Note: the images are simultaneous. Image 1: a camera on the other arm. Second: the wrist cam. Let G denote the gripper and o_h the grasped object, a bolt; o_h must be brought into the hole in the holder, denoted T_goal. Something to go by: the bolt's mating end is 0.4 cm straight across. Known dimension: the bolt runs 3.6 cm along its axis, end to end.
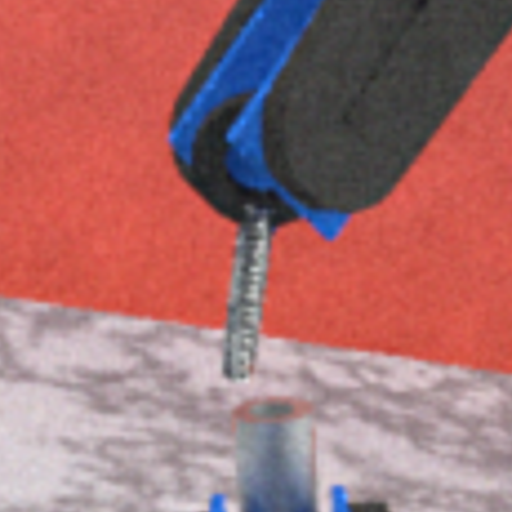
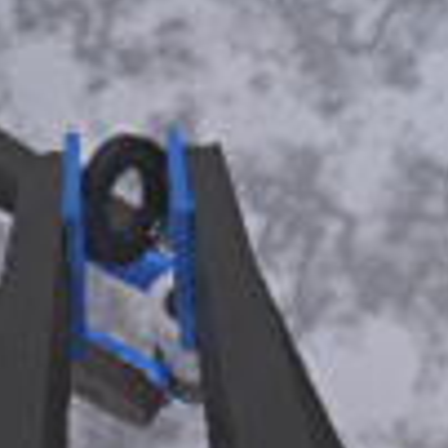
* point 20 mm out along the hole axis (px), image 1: (261, 233)

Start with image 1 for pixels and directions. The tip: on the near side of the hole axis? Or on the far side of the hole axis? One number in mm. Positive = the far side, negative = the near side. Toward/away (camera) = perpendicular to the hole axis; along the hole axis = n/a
6

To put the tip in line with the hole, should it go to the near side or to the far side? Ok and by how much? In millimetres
near side, 6 mm
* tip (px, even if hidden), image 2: (237, 291)
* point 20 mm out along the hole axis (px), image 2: (163, 238)
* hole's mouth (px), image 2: (182, 302)
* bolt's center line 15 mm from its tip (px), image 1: (250, 264)
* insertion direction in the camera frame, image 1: [0.05, 0.94, 0.35]
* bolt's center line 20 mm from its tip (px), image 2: (159, 228)

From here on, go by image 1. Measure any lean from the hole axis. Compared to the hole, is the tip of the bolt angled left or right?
Left.

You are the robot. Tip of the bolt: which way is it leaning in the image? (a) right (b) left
b
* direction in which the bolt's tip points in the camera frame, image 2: [0.48, 0.47, 0.74]

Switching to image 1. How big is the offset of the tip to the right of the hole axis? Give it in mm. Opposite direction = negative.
-4

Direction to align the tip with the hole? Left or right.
right

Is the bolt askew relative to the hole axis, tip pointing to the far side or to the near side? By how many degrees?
far side, 20°
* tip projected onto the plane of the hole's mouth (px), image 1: (238, 394)
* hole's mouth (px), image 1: (272, 409)
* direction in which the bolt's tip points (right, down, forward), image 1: [-0.15, 0.76, 0.63]
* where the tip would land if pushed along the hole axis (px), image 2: (238, 298)
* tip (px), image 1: (236, 373)

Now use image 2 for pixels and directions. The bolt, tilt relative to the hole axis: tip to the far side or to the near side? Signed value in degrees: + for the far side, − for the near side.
-7
